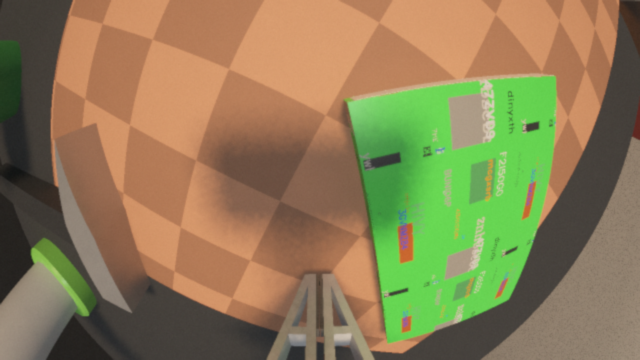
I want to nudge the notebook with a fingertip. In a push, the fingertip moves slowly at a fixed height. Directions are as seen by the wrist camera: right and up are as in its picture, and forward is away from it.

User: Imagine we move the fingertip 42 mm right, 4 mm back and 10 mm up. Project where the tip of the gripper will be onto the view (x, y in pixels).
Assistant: (416, 256)

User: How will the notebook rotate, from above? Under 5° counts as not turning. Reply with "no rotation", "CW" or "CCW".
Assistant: no rotation
